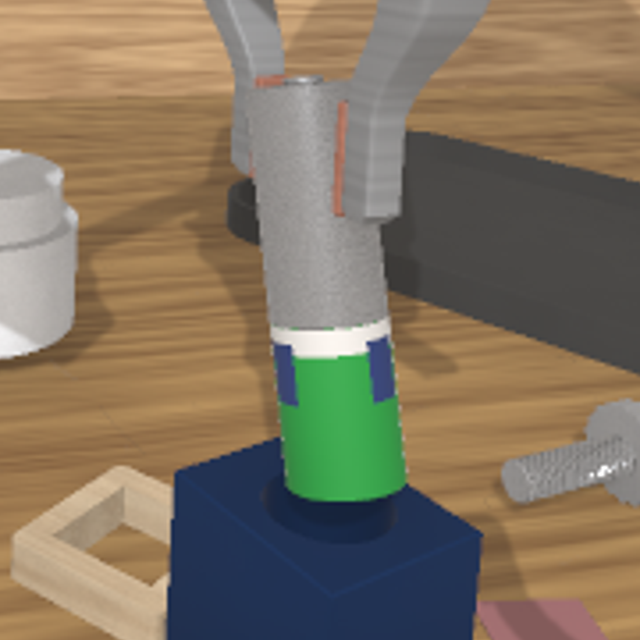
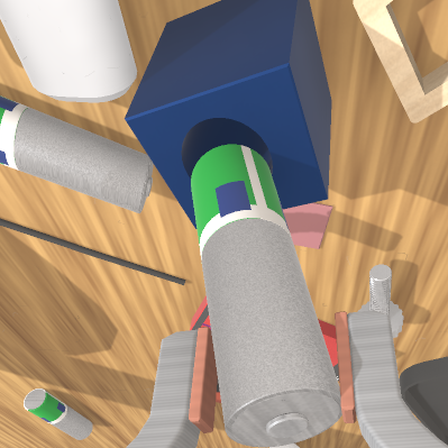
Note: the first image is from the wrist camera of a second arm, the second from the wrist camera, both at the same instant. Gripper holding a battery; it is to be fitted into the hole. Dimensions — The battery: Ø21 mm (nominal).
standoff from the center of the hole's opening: 2.8 mm
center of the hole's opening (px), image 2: (227,163)
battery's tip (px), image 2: (231,184)

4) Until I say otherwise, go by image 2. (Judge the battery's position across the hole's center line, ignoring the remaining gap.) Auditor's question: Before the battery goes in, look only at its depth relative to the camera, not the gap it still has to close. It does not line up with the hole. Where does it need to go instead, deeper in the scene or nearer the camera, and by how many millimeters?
Nearer the camera, 3.2 mm

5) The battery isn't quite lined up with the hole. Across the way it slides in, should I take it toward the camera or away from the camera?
toward
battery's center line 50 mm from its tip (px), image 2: (265,332)

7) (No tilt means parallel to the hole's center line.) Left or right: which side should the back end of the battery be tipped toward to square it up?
Left

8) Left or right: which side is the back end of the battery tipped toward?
Right
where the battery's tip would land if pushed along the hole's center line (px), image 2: (233,177)
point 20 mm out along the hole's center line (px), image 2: (215,218)

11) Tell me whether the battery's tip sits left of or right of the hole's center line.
right

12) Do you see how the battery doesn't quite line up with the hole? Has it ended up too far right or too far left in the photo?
It's ended up too far right.
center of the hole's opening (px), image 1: (328,504)
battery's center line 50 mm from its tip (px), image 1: (315,195)
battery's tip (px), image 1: (346,483)

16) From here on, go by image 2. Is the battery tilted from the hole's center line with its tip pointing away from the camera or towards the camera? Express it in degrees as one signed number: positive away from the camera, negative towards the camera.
9

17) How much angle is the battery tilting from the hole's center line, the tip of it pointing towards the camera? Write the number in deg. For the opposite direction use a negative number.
-9
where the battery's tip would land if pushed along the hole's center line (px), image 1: (345,498)

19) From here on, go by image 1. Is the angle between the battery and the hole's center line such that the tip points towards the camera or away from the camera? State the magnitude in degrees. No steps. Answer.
towards, 12 degrees

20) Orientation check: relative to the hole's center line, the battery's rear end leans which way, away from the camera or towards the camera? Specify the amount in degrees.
away, 12 degrees

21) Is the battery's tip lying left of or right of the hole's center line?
right
